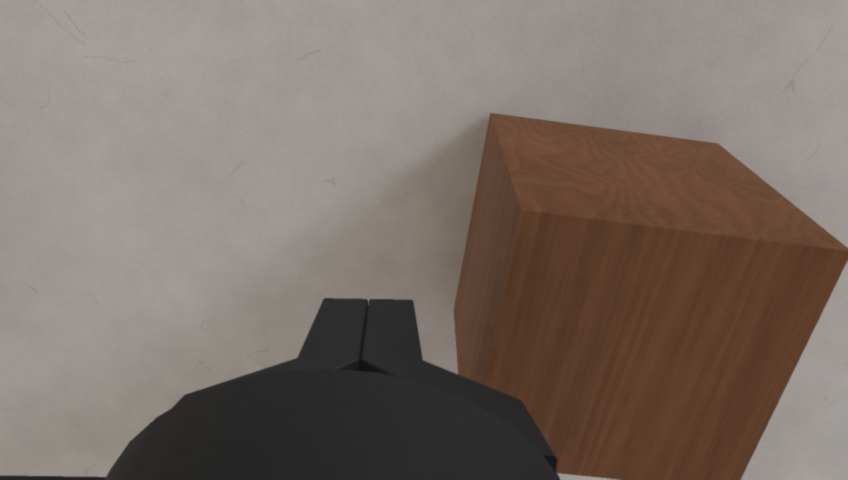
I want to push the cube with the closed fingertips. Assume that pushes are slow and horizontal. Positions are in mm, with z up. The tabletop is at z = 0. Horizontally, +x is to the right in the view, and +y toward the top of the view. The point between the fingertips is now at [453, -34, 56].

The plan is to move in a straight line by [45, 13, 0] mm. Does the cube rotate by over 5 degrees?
Yes

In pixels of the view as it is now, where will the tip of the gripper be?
[589, 280]

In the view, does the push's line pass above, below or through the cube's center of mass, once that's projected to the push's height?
Above it

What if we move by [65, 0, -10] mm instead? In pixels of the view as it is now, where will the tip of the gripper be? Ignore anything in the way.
[664, 307]

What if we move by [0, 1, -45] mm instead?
[381, 234]

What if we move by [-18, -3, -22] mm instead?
[301, 290]

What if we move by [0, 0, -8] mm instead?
[371, 314]
